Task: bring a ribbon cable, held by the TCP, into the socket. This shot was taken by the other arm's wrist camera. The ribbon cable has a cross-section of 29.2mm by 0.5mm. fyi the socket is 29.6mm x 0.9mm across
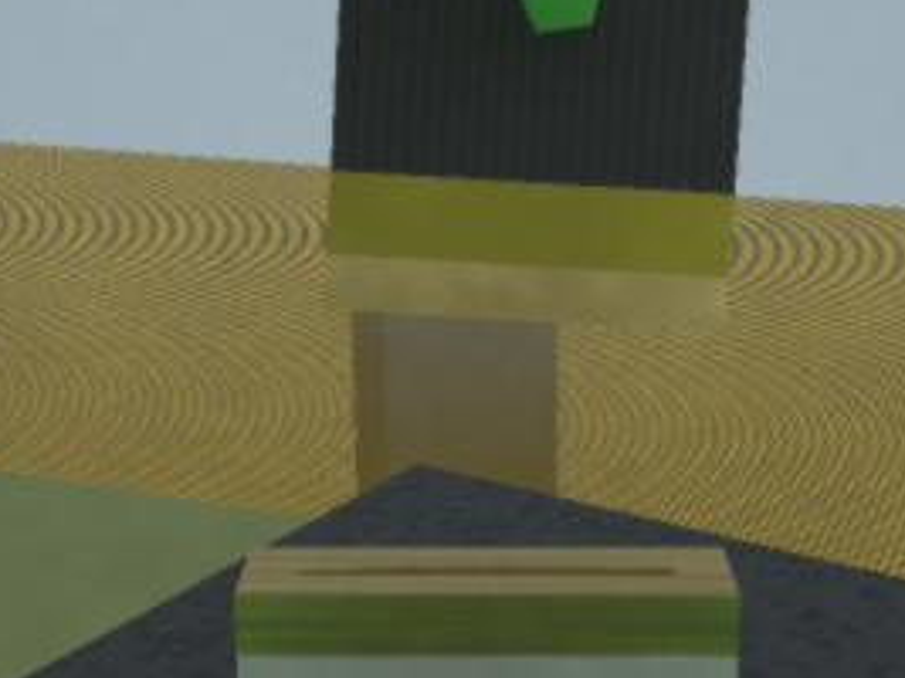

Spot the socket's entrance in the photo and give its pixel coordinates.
(487, 570)

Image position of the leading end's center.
(524, 320)

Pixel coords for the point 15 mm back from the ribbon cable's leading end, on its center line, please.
(537, 113)

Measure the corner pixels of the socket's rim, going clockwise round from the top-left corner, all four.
(306, 568), (667, 568), (669, 572), (305, 572)

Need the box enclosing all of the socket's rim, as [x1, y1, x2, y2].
[305, 568, 669, 572]

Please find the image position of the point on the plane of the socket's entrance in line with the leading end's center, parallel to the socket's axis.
(522, 601)

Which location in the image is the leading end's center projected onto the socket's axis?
(487, 301)

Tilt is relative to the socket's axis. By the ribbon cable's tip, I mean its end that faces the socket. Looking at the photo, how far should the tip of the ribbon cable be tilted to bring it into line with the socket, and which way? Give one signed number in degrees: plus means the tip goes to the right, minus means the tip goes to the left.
3°

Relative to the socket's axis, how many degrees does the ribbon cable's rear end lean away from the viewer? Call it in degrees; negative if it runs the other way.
9

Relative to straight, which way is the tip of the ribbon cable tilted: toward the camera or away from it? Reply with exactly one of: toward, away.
toward

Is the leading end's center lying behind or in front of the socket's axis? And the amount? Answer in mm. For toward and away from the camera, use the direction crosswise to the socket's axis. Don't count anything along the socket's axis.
In front, 6 mm

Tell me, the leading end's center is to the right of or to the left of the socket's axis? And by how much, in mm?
Right, 3 mm
